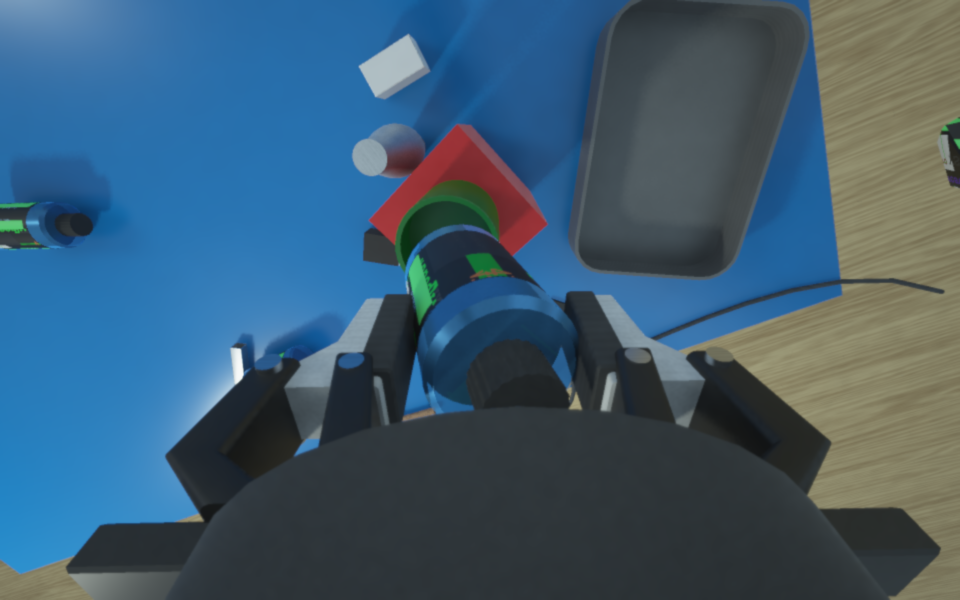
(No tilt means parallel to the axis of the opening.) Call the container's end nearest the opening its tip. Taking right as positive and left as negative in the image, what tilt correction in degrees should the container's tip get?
15°

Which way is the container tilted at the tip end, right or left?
Left

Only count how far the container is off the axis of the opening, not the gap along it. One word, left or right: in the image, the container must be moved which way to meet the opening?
left

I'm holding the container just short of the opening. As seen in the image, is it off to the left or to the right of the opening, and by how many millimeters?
To the right, 6.5 mm
